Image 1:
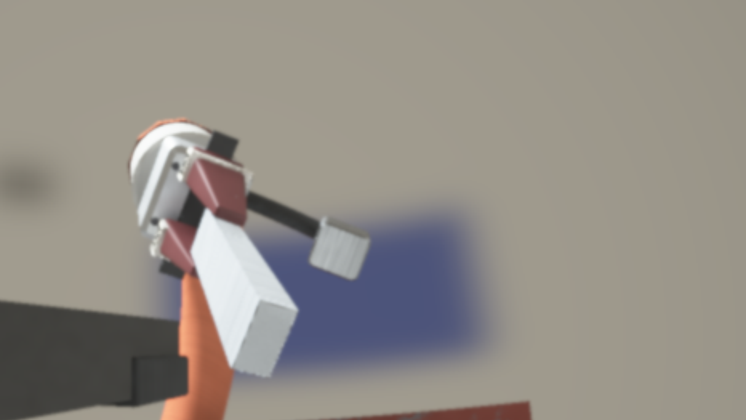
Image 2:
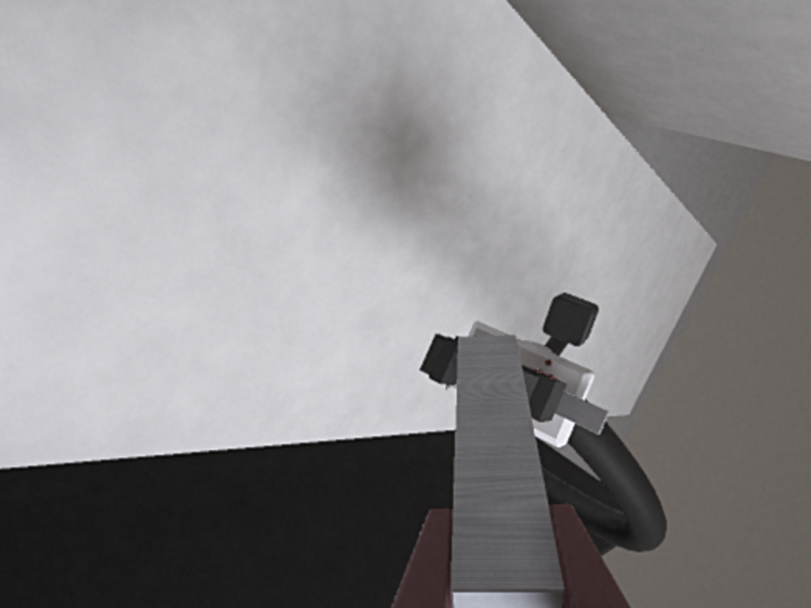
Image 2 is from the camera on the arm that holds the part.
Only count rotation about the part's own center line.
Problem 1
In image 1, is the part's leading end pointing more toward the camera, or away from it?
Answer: Toward
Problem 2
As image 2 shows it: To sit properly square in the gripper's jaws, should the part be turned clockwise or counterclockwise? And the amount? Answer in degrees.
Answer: Counterclockwise, 2.2 degrees
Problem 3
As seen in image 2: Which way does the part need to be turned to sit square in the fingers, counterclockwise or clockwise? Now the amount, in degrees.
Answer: Counterclockwise, 2.2 degrees
